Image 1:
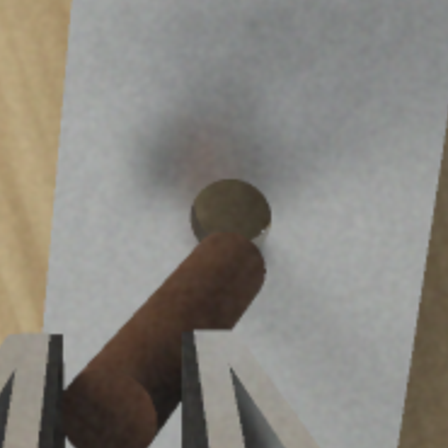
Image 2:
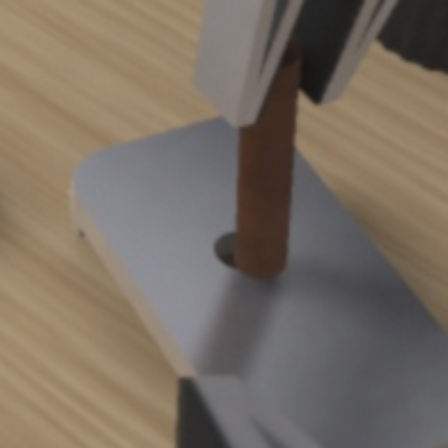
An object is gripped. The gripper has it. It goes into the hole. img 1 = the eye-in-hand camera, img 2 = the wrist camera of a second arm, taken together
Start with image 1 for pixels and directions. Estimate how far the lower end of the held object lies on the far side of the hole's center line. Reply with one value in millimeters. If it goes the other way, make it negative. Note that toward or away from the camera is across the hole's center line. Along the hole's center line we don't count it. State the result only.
4.6
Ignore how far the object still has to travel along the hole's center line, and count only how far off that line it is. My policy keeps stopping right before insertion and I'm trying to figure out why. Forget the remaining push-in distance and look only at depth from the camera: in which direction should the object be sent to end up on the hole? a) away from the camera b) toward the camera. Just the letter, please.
b
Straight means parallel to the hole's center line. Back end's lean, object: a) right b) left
b
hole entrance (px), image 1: (230, 218)
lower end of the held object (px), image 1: (227, 269)
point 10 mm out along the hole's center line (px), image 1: (223, 245)
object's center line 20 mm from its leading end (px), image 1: (181, 326)
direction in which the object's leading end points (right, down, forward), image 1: [0.27, -0.23, 0.94]
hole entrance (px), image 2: (240, 250)
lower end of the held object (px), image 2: (260, 259)
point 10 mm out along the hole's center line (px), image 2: (250, 206)
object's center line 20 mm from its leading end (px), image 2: (265, 171)
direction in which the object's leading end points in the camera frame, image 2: [0.15, 0.65, 0.75]
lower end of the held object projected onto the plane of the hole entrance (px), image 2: (258, 270)
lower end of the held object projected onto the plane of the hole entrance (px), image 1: (229, 262)
